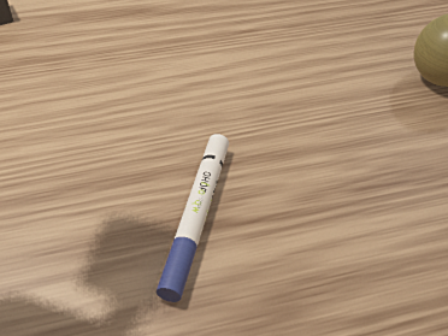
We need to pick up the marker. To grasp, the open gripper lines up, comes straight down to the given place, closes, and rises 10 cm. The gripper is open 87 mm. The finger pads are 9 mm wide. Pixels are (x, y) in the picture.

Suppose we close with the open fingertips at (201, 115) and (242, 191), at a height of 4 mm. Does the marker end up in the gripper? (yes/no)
no
